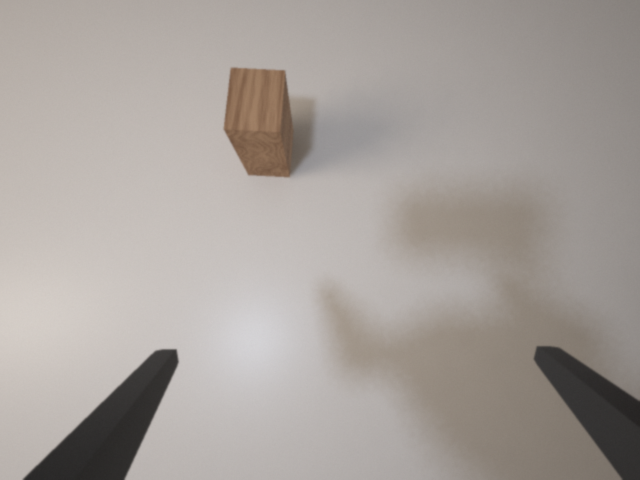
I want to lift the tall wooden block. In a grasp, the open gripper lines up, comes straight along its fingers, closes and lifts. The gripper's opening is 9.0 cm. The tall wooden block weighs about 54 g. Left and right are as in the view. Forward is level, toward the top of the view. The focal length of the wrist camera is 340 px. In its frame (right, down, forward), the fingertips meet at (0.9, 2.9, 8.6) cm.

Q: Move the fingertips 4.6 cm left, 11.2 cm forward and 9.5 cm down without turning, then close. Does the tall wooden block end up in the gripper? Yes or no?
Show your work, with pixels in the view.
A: Open fingertips: (178, 131) and (332, 131)
Their height above the table: 6.5 cm
Way in: clear.
The fingers overlap it by 0.7 cm from their tips.
Width at the pads: 3.2 cm
Once gripped, the pads press on it head-on.
Weight: about 54 g
Center of mass: (264, 129)
The pads can hold that.
Answer: Yes

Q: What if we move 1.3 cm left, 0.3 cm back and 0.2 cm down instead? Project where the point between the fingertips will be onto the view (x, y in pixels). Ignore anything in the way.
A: (304, 366)

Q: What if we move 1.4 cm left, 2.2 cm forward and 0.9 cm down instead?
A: (302, 269)
